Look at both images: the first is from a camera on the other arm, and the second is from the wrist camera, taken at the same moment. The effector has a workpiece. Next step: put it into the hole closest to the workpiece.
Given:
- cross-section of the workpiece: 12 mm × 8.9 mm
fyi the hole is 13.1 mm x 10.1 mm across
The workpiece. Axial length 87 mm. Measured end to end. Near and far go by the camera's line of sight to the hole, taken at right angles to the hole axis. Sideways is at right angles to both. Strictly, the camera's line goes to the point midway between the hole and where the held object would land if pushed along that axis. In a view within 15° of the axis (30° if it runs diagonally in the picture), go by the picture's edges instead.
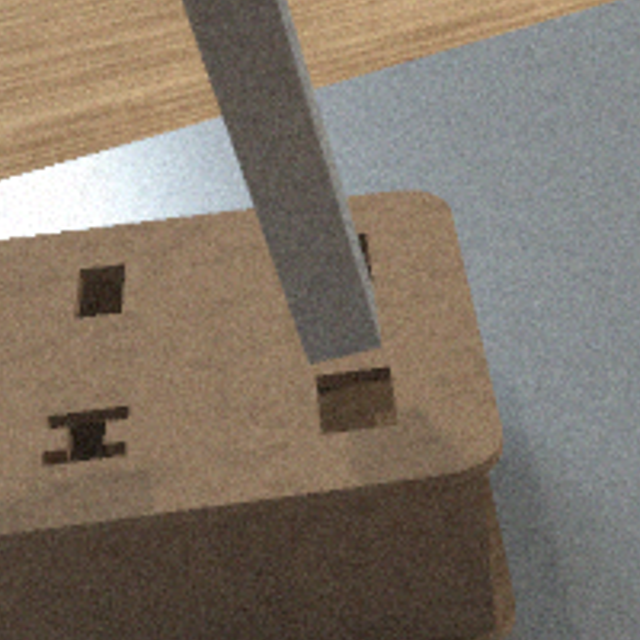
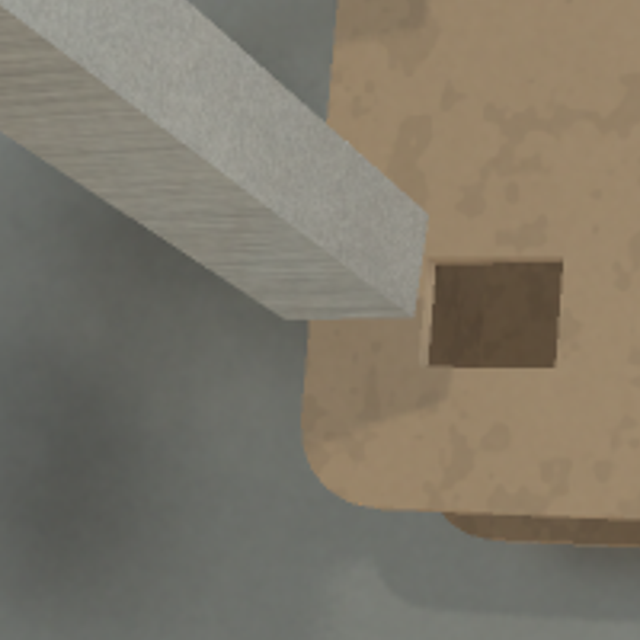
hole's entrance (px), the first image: (355, 399)
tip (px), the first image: (342, 326)
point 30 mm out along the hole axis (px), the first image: (325, 196)
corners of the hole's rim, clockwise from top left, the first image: (315, 376), (389, 366), (398, 424), (320, 435)
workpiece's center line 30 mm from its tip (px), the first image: (273, 114)
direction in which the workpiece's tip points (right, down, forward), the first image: [0.17, 0.68, 0.71]
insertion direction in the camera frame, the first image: [0.05, 0.76, 0.65]
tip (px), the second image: (358, 268)
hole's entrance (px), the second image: (490, 312)
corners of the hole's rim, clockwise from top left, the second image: (427, 257), (563, 257), (555, 368), (418, 366)
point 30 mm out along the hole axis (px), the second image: (347, 225)
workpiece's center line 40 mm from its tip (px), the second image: (56, 38)
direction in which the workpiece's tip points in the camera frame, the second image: [0.36, 0.24, 0.90]
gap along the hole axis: 15.4 mm
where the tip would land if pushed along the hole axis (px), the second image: (429, 309)
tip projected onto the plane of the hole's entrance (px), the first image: (357, 427)
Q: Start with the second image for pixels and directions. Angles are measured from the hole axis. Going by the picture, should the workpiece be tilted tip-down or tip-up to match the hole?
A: tip-up
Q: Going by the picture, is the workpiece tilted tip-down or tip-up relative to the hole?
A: tip-down
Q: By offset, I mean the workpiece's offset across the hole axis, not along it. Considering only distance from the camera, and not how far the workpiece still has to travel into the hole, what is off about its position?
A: It is too far from the camera
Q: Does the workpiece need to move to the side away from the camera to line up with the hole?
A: No
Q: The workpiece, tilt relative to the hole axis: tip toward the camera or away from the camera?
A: toward
